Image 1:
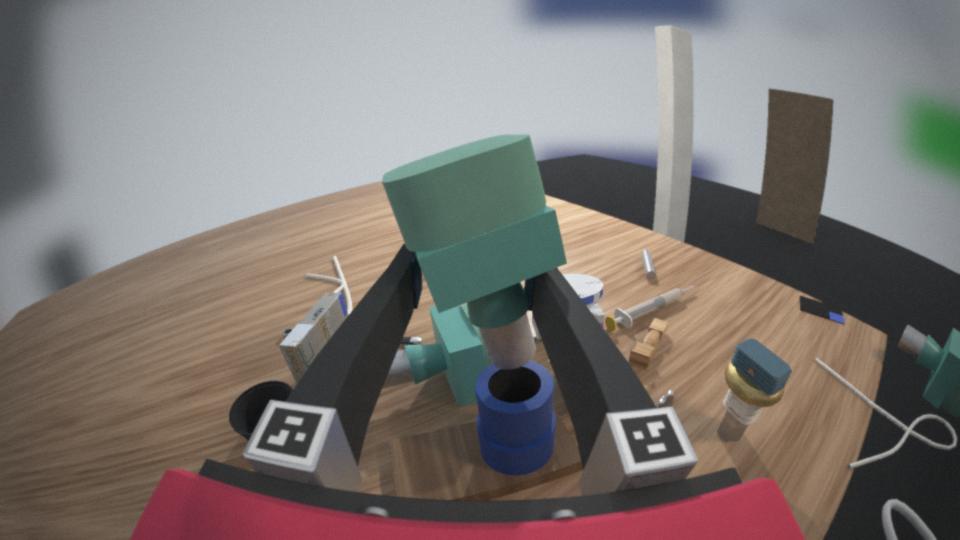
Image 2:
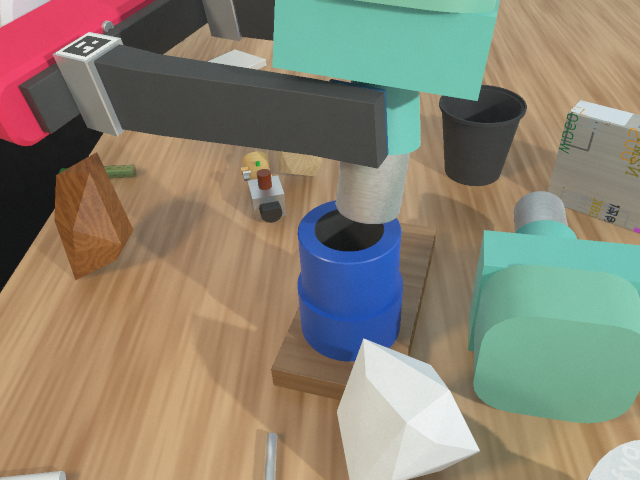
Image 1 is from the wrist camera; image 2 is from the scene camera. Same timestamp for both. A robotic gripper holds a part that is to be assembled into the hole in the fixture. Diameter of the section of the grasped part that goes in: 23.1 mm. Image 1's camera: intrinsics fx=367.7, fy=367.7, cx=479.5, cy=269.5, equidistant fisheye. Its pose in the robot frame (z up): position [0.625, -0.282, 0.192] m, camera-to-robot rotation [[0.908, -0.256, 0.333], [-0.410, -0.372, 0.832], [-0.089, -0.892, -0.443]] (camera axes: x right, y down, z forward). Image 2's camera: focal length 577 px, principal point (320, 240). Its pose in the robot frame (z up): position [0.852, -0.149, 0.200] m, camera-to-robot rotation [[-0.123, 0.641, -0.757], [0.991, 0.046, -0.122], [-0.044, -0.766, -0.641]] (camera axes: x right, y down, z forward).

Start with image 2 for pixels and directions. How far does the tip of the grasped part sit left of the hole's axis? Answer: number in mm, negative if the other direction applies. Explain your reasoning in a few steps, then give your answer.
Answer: Lower end at (367, 208), hole at (349, 228)
Gap along the axis ≈ 12.4 mm
Pushed straight in, it lands at (367, 235)
Its miss has a component of 18.0 px right
Scale that way ≈ 2.68 px/mm
Offset = 18.0 / 2.68 = 6.7 mm
Answer: -6.7
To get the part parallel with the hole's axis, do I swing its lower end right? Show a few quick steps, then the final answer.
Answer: Lower end at (367, 208)
50 mm back along its center line: (387, 67)
If it were straight, that would be at (368, 76)
The difference has a component of 19.2 px right
At about 3.27 px/mm, that's 19.2 / 3.27 = 5.9 mm
Its top leans asin(5.9 / 50) = 7° that way, so its lower end points left
Answer: yes
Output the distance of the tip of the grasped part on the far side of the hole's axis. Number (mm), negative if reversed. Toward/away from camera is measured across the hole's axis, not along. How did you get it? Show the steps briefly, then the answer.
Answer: Image 2: lower end at (367, 208), hole at (349, 228)
Image 1: lower end at (513, 354), hole at (514, 383)
Let g be the gap along the axis, d the offset away from image 2's camera, and s the offset to the right in image 2
s ≈ 6.7 mm
In image 2 it looks 7.0 mm out along the axis: 0.78 g + 0.63 d - 0.01 s = 7.0
In image 1 it looks 14.3 mm out along the axis: 0.72 g - 0.36 d + 0.6 s = 14.3
Solving: g = 12.3 mm, d = -4.0 mm
Answer: -4.0
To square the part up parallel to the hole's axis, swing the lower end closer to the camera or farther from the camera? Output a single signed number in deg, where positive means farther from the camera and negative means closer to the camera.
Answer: 9
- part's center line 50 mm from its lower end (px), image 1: (485, 264)
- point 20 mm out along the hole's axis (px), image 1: (513, 352)
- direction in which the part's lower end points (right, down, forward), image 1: [0.28, 0.87, 0.40]
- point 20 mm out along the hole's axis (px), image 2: (348, 184)
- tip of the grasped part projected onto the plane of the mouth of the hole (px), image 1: (514, 372)
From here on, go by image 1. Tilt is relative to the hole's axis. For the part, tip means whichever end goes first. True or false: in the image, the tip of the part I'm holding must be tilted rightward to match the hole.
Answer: False
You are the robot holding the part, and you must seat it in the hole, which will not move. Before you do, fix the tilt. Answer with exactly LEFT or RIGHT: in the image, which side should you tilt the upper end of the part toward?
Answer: RIGHT
